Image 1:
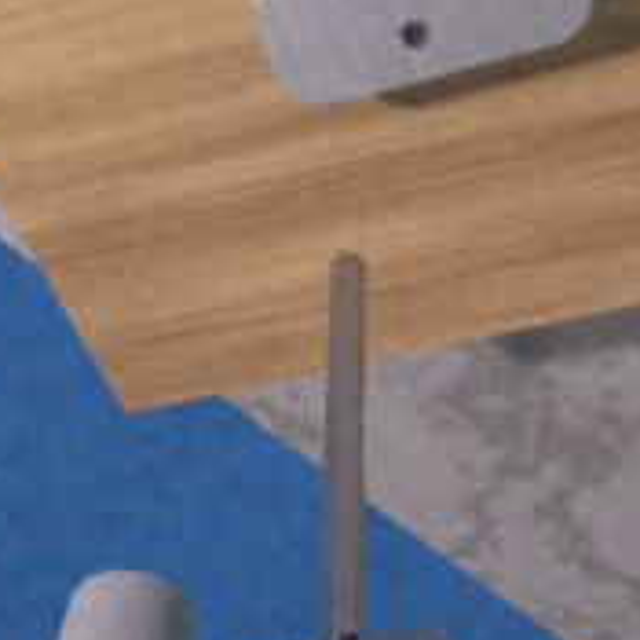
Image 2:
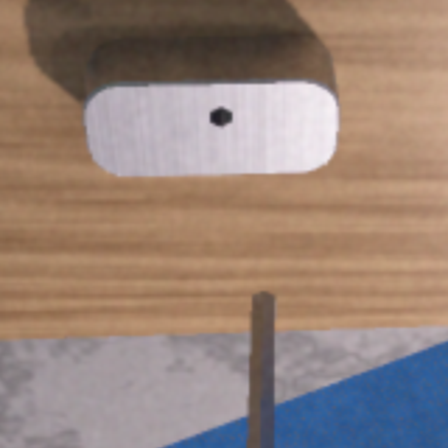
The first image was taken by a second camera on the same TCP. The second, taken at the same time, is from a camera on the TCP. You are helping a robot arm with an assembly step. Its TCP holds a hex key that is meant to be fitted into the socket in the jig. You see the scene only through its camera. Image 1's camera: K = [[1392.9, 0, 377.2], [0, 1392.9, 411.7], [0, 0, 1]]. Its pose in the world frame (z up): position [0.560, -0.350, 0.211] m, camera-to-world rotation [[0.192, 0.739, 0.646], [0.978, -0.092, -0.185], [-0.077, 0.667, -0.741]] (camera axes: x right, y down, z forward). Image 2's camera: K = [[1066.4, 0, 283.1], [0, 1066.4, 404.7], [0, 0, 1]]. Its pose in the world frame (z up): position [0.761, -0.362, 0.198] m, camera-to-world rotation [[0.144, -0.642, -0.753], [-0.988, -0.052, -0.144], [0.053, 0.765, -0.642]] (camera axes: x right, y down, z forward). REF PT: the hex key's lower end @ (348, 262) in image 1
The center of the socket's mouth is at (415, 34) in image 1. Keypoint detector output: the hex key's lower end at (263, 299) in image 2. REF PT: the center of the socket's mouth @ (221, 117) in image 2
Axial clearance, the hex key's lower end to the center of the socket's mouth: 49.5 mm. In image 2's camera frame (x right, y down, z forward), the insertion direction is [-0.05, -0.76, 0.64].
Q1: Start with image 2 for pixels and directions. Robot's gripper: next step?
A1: Tilt the hex key's tail end 3 degrees right and 5 degrees farther from the camera, pivoting on its leading end. Move the hex key 6 mm left and 2 mm farther from the camera. Then guide it straight in.
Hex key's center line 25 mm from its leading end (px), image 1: (345, 417)
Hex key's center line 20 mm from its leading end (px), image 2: (261, 392)
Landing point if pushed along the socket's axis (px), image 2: (252, 108)
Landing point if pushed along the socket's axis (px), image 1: (381, 56)

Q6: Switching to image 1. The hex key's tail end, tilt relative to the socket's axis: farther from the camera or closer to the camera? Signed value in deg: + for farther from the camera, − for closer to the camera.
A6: 3

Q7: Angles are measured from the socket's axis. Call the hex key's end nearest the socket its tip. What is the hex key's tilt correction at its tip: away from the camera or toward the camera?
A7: The tip needs 3° away from the camera.
